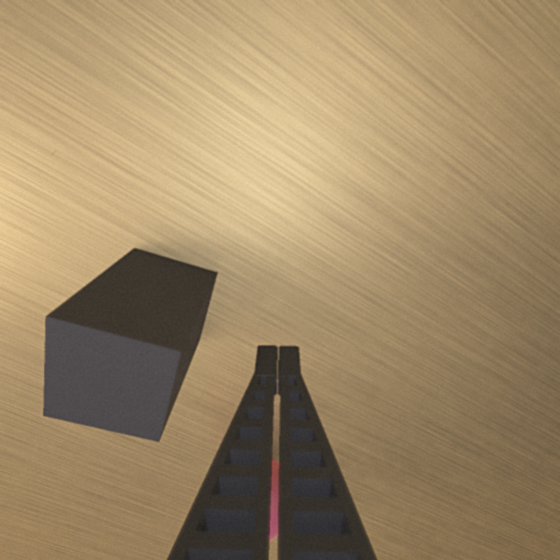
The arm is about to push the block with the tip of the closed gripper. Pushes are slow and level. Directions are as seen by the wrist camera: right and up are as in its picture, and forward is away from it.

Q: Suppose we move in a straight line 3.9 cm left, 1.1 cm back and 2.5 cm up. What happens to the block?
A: It slides, and turns counterclockwise by about 40° (seen from above).
